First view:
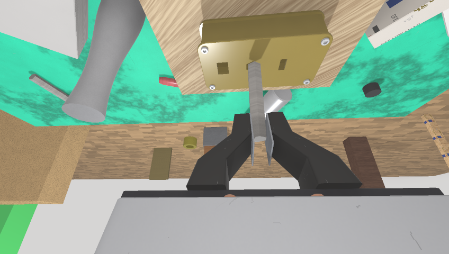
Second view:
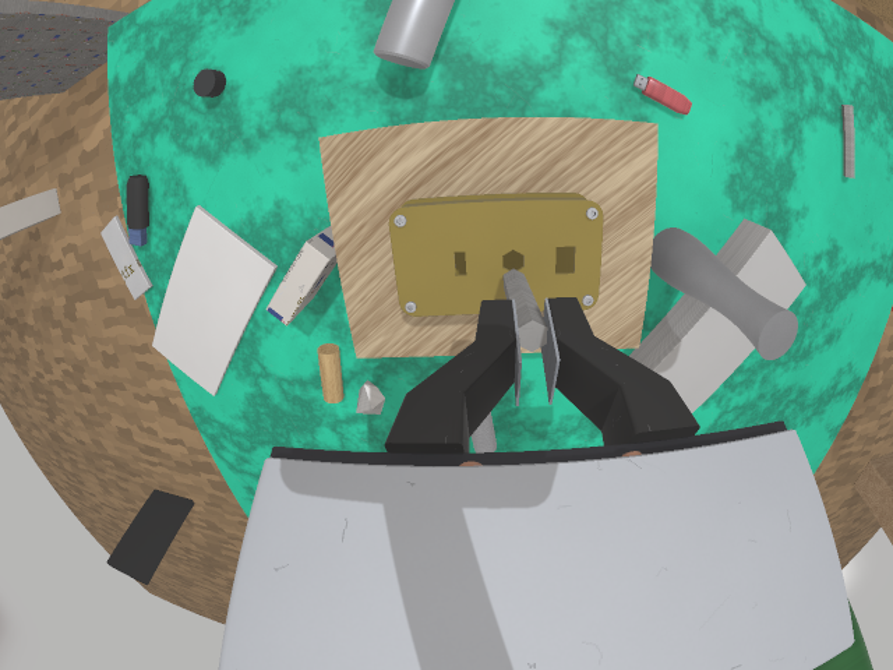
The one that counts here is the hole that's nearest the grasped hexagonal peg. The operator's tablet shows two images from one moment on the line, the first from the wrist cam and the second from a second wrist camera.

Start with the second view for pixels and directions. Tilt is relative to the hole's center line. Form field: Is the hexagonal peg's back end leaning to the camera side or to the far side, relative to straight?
The back end leans 3° to the camera side.
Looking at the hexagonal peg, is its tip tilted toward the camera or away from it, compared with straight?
away
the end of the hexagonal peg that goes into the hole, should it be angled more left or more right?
right
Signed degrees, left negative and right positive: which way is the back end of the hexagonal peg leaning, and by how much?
+2°
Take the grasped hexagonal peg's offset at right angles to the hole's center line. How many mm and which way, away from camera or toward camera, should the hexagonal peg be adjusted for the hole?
6.1 mm toward the camera.
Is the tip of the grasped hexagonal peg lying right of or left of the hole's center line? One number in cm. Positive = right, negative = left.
-0.18
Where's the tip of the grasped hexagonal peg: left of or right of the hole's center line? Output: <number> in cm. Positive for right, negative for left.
-0.18
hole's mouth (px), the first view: [252, 66]
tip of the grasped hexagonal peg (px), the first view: [254, 66]
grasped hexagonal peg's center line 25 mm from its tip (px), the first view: [255, 95]
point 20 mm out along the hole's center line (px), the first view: [254, 86]
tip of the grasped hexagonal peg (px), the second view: [513, 280]
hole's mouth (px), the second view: [513, 261]
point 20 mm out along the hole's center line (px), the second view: [517, 277]
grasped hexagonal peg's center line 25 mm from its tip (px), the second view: [520, 299]
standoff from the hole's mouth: 0.60 cm
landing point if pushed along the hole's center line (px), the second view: [512, 275]
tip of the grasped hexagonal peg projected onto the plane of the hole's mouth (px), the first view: [253, 60]
